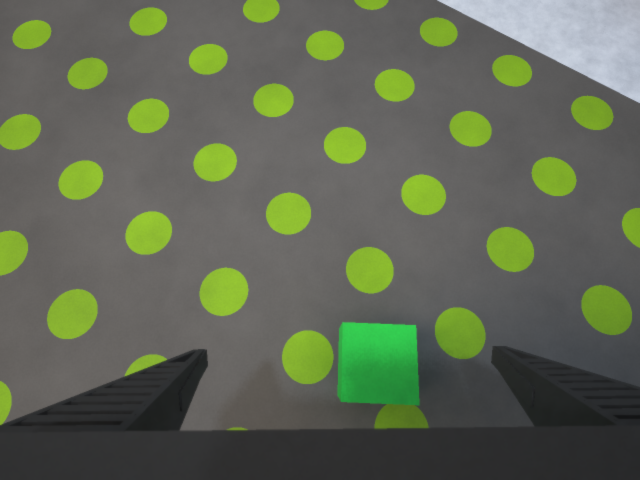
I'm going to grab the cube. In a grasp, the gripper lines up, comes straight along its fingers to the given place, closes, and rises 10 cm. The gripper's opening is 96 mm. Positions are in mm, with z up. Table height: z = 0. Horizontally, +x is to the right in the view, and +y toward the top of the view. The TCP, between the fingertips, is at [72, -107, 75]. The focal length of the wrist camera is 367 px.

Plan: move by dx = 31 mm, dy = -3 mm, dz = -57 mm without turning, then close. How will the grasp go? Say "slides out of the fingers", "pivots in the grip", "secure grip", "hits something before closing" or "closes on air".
secure grip

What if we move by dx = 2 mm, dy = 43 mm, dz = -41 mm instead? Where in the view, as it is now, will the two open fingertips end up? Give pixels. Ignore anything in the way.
[244, 265] and [443, 263]
